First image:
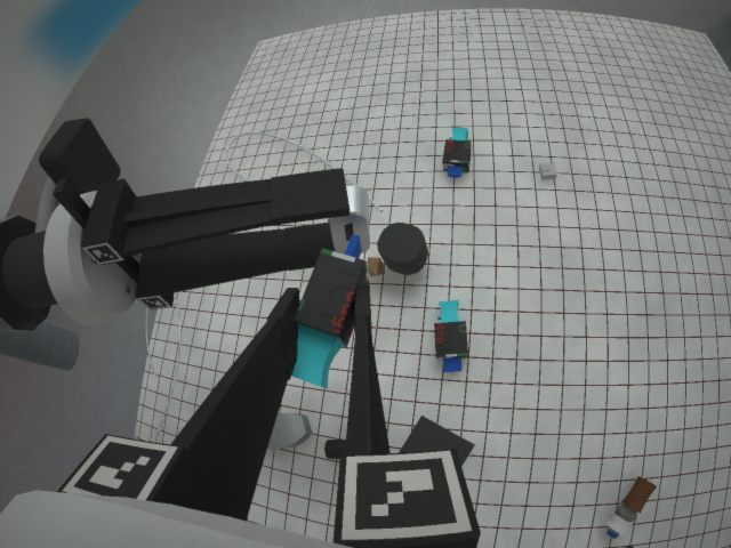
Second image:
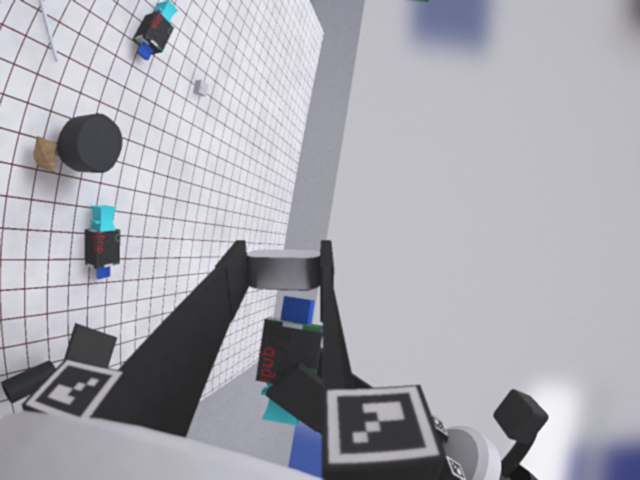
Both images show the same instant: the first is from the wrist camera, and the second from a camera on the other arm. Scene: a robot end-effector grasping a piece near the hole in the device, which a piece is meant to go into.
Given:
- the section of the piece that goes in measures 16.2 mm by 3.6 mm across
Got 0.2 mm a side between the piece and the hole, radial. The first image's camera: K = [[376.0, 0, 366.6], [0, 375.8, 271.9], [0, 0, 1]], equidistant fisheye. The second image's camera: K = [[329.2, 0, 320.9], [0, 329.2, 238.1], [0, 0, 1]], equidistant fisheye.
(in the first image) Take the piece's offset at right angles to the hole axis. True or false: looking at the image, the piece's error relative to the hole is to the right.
True
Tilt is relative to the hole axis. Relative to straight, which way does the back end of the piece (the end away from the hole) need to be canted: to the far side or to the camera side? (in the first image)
Camera side
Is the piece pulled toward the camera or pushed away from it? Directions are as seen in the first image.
pulled
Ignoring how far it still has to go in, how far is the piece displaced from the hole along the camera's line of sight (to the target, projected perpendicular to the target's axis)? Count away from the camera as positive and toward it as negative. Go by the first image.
-4.3 mm
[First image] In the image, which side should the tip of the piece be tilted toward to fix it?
Left
